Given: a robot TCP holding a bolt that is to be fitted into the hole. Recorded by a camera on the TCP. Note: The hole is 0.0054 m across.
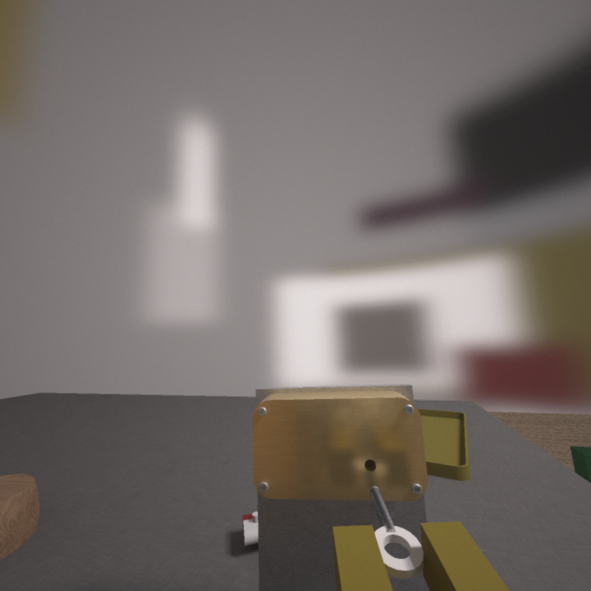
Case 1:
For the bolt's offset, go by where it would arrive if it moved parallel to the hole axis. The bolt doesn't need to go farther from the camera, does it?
No, it doesn't.
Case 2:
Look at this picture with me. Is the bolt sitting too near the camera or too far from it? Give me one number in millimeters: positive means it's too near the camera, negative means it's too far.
-9 mm
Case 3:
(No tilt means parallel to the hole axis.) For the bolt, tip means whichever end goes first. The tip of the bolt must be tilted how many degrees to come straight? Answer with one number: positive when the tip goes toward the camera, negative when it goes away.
-11°
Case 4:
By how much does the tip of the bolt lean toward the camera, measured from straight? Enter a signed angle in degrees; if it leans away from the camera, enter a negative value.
11°
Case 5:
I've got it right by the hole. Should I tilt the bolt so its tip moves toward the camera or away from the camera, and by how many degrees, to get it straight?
Tip away from the camera, 11°
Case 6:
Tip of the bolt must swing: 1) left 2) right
2
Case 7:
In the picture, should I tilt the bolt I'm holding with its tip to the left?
No
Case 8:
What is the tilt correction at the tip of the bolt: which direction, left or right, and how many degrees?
Right, 2°
